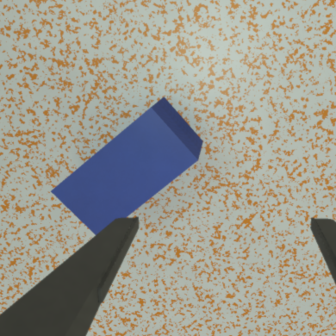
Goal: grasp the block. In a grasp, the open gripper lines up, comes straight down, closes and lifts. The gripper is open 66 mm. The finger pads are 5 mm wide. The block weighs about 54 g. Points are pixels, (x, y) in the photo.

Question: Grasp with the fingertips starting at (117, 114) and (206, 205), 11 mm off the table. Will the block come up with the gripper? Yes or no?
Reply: Yes
